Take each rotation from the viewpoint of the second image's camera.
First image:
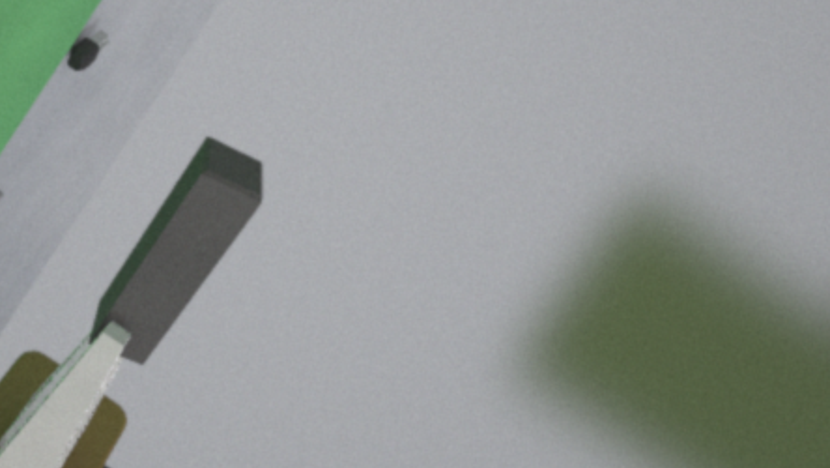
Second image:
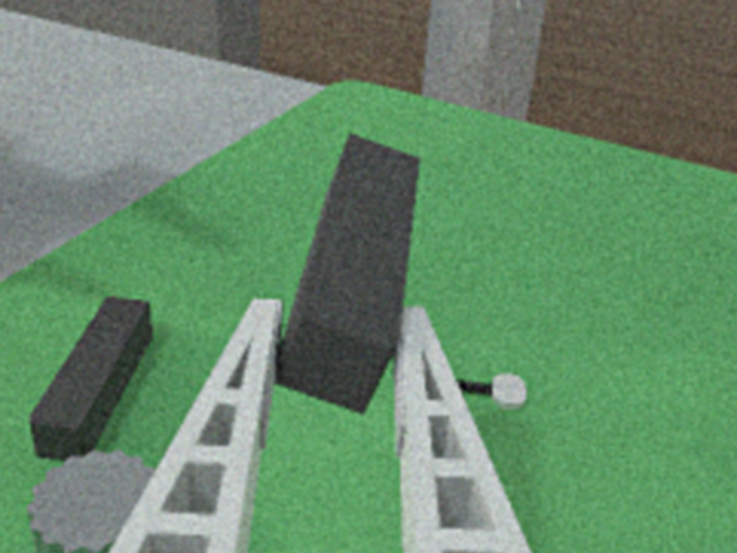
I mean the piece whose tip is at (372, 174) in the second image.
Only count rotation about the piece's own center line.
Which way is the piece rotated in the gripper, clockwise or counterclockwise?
clockwise

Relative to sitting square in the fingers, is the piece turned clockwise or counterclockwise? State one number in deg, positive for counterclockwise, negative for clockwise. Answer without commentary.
-15.9
